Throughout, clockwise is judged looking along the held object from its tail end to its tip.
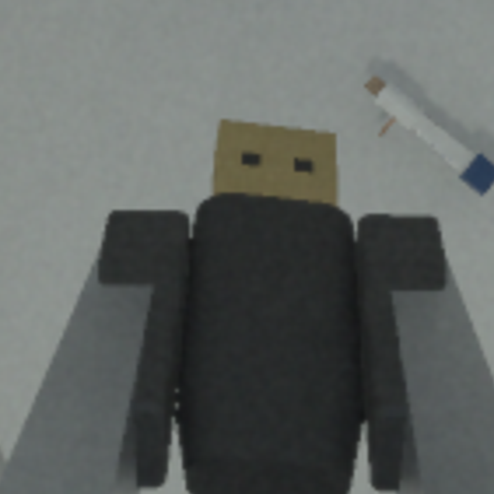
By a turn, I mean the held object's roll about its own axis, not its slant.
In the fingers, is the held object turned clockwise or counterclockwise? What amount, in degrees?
Clockwise, 8°
